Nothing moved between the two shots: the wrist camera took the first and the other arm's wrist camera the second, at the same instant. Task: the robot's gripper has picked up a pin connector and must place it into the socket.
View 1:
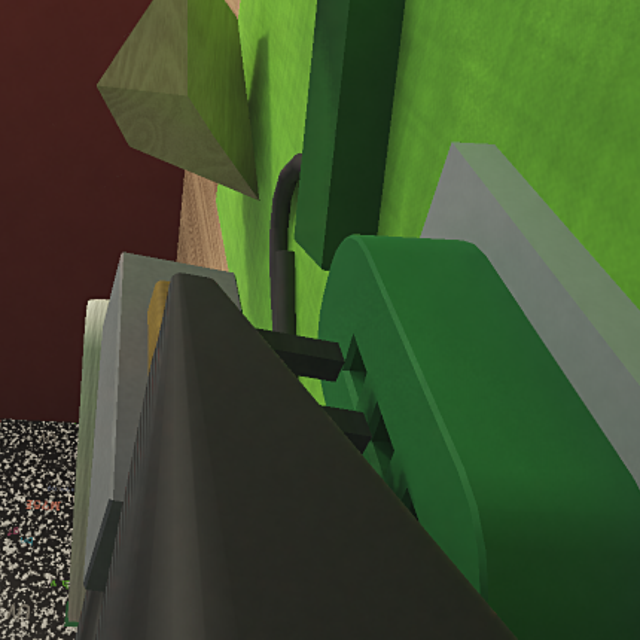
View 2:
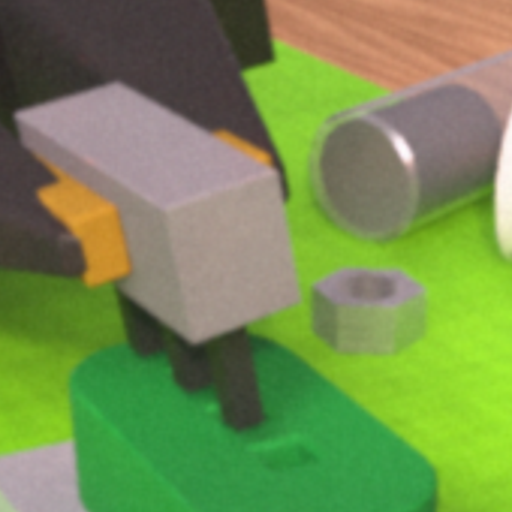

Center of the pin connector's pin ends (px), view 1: [361, 435]
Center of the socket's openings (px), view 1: [378, 444]
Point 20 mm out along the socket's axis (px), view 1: [215, 436]
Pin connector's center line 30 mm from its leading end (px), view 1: [107, 392]
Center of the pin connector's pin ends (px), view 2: [194, 382]
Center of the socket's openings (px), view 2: [242, 411]
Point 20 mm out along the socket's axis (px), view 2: [236, 252]
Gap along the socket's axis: 3.7 mm
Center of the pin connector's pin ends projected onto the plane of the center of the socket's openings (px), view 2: [196, 411]
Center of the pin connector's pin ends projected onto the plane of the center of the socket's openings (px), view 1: [393, 436]
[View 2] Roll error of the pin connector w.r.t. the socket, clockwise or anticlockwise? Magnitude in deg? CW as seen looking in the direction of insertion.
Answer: Anticlockwise, 3 deg
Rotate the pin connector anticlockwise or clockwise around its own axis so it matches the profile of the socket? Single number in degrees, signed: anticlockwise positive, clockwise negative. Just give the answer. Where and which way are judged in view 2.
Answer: -3
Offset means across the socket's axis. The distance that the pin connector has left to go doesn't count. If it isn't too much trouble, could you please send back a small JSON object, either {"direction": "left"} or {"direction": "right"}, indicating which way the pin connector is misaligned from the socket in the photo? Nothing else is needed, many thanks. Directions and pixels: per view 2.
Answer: {"direction": "left"}
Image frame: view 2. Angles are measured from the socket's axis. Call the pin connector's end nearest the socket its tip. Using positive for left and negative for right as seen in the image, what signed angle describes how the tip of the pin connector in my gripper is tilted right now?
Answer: -8°
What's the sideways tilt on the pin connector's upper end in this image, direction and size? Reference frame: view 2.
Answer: Left, 8°
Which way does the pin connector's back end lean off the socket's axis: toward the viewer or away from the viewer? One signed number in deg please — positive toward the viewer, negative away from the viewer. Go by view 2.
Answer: +4
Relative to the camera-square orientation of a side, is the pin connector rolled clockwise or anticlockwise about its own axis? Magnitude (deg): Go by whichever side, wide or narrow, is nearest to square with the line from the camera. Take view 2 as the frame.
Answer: Anticlockwise, 22 deg
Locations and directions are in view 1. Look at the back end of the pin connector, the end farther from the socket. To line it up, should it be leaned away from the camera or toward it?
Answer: Away
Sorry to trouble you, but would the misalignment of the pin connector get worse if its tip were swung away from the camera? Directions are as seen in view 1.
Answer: Yes
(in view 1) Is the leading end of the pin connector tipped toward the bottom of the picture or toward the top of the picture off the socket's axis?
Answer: Down
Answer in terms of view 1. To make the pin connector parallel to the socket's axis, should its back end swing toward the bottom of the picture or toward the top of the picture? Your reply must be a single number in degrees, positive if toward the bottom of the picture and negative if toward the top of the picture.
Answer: +6
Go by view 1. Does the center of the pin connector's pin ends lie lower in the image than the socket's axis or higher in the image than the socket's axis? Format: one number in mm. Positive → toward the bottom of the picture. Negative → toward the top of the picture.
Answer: -1.0
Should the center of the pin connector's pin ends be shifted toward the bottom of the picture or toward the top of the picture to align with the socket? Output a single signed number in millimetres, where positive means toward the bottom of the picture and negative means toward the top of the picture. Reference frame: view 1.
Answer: +1.0
